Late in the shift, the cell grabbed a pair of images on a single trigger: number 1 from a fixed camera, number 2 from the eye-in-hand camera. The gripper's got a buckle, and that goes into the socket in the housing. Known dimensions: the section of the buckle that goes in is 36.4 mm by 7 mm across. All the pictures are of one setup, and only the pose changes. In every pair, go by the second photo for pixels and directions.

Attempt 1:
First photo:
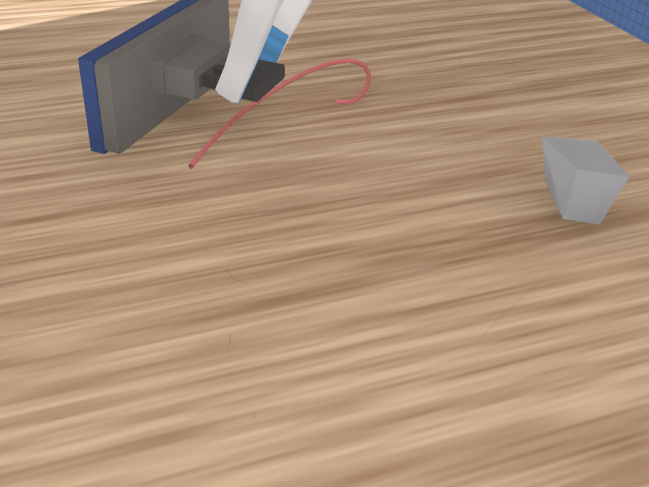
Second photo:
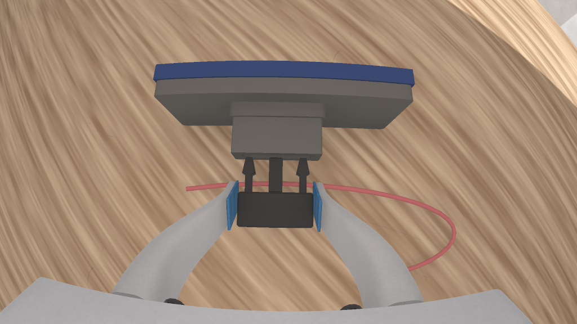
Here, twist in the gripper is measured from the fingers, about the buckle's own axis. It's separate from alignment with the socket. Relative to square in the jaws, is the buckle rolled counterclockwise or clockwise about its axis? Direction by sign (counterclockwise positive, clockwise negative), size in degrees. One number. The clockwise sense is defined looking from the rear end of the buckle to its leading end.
0
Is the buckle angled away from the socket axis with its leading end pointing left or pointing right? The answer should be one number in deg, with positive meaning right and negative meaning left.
0

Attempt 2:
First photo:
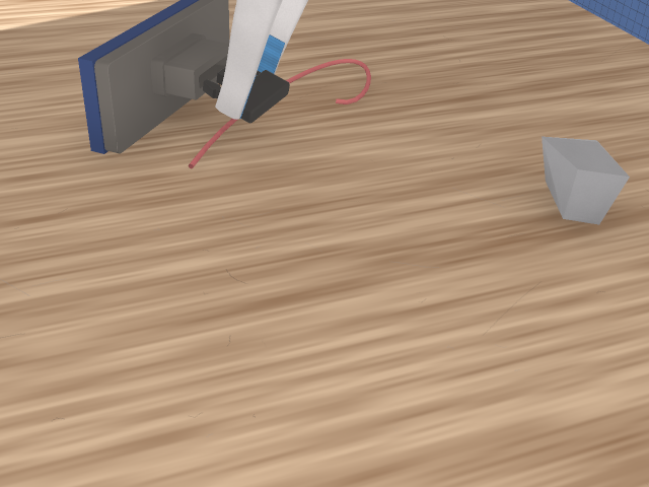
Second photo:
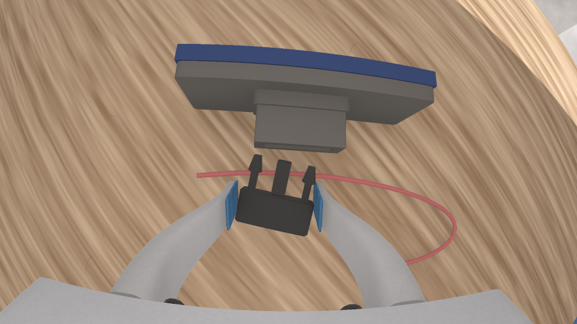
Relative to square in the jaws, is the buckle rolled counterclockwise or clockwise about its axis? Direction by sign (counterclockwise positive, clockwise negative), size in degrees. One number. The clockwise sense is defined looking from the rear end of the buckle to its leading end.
4
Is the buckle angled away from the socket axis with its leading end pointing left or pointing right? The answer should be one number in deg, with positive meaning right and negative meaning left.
9

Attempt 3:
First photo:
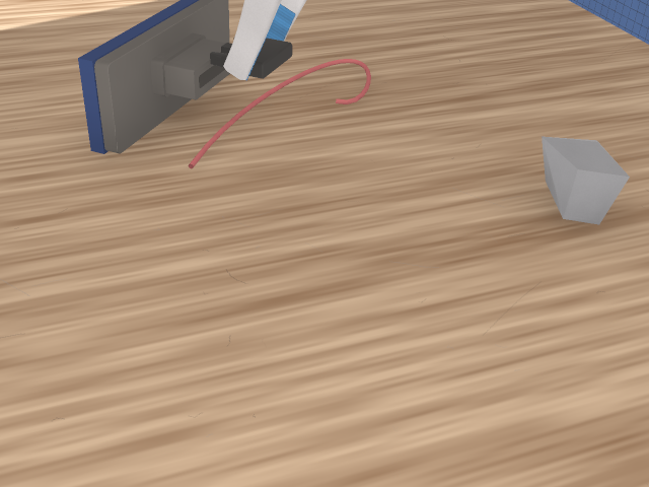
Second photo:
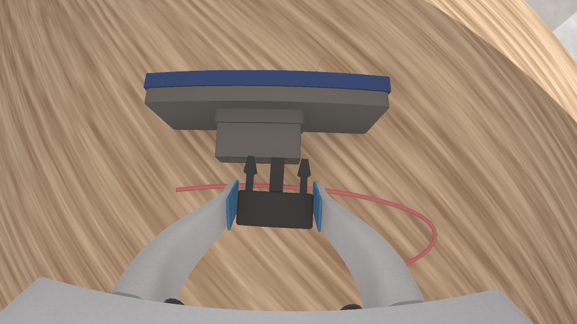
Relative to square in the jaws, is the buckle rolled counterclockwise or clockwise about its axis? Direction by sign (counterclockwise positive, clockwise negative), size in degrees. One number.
0
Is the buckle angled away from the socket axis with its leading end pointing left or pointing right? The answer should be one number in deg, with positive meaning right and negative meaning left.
2

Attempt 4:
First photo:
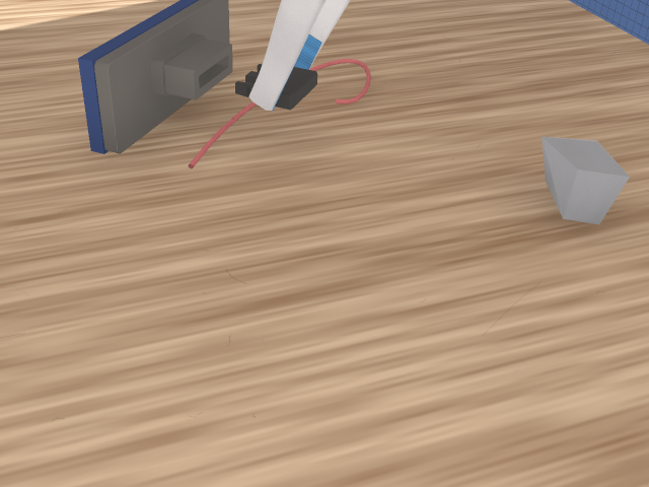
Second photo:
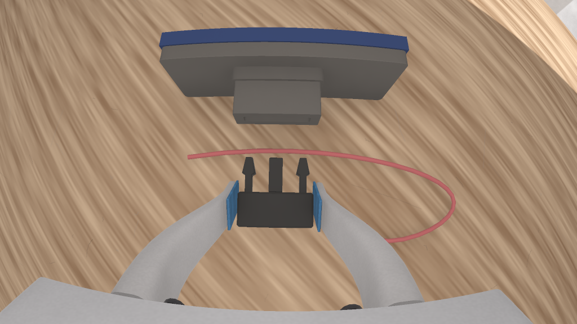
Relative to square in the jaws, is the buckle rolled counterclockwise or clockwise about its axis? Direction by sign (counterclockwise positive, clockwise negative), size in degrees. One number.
0
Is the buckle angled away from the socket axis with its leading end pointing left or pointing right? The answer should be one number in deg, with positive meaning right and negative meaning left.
0
